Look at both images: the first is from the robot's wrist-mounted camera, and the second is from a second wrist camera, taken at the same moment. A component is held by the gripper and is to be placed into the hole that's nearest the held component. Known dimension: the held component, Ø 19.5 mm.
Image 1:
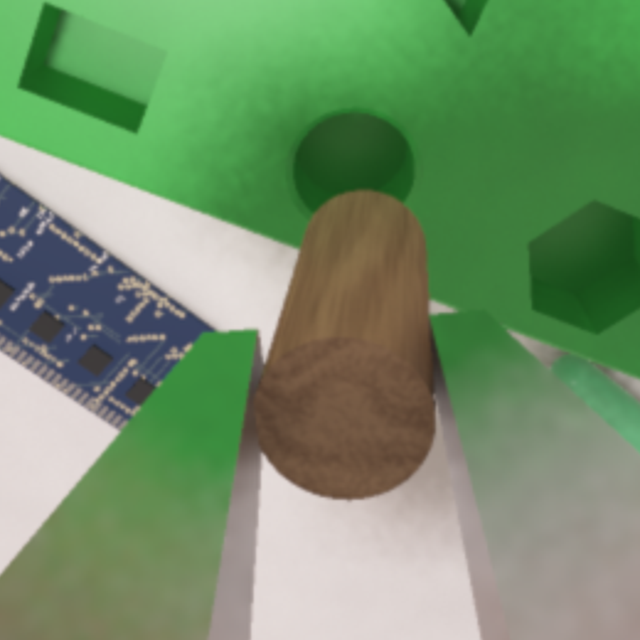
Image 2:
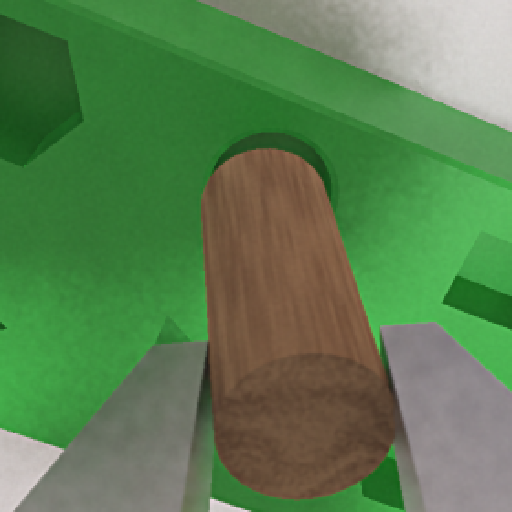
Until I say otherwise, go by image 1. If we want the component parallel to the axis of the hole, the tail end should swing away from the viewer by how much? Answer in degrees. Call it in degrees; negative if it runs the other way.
5

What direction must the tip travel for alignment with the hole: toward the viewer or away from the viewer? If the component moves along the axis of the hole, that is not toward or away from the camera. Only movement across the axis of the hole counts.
toward

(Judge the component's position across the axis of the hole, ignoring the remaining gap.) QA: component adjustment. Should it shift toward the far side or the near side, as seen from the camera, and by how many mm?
Near side, 5.7 mm

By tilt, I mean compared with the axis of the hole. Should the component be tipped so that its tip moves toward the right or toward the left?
Its tip should move toward the left.
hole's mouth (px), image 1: [354, 173]
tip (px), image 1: [364, 249]
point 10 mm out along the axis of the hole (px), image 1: [356, 194]
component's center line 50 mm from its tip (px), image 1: [344, 410]
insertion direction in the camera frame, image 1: [0.00, -0.36, 0.93]
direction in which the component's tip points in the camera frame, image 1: [0.08, -0.29, 0.95]
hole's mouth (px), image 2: [270, 193]
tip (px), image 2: [264, 206]
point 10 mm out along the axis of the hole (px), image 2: [270, 215]
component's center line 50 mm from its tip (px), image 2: [304, 416]
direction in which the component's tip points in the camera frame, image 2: [-0.09, -0.44, 0.89]
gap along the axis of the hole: 19.6 mm
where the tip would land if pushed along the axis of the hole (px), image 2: [264, 163]
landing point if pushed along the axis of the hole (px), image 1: [359, 203]

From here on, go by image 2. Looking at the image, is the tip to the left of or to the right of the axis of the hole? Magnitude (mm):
left, 1.0 mm

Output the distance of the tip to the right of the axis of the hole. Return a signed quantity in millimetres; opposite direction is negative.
-1.0

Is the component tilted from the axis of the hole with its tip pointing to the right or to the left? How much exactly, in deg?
left, 5°

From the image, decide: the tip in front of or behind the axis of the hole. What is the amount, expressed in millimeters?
in front, 5.6 mm

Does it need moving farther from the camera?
Yes.
